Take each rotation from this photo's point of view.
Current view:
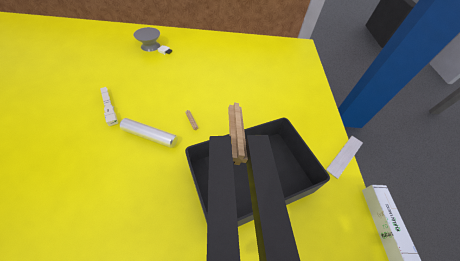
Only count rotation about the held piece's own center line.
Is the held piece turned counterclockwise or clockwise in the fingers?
Clockwise
